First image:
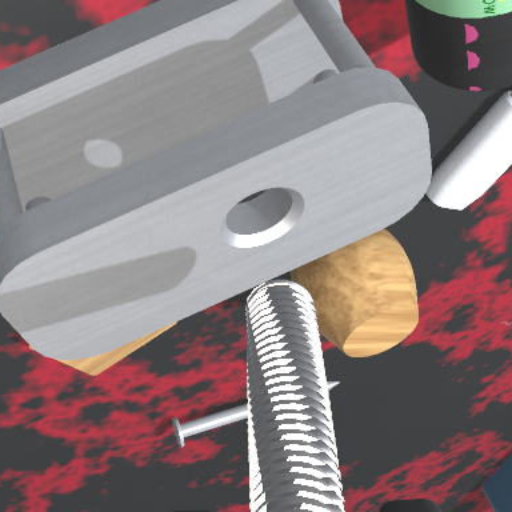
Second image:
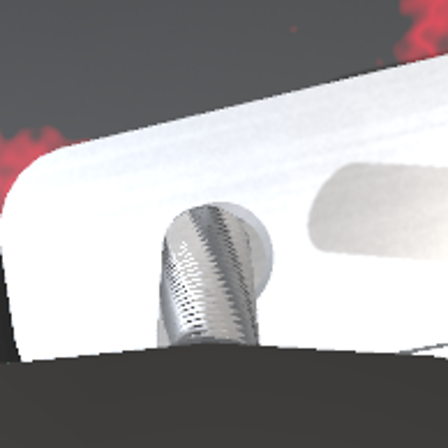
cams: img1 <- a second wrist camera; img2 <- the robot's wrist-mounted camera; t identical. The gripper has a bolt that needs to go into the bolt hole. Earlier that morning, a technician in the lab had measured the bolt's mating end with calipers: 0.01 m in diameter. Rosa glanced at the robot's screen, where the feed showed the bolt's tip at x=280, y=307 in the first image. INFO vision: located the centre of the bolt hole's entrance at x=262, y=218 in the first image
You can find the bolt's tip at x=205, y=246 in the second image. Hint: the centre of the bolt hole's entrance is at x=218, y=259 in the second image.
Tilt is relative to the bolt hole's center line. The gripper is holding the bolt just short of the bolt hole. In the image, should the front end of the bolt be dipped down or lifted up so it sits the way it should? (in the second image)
down

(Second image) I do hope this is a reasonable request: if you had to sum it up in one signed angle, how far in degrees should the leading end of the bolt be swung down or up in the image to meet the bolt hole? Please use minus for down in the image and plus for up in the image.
-18°

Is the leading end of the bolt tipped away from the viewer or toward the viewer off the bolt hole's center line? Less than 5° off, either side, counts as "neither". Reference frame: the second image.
Away

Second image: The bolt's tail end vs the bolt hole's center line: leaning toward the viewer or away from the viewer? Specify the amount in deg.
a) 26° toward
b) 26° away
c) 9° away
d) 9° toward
a

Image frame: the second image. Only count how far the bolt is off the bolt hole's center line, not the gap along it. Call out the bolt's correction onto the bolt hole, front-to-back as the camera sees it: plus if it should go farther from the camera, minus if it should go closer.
+3.3 mm

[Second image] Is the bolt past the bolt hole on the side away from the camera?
No

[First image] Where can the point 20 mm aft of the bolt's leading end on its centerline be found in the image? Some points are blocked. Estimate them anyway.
x=288, y=403

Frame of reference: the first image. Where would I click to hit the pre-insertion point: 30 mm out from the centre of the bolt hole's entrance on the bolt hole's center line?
x=346, y=390

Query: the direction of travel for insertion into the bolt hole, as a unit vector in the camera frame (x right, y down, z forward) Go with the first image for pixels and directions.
[-0.32, -0.67, 0.67]

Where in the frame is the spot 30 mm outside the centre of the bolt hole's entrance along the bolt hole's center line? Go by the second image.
x=130, y=231

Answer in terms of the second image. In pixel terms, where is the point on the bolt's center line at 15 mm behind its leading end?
x=207, y=295

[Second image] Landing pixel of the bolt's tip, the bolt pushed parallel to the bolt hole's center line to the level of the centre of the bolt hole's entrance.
x=245, y=259

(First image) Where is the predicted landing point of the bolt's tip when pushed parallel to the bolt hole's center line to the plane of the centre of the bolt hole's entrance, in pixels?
x=242, y=224
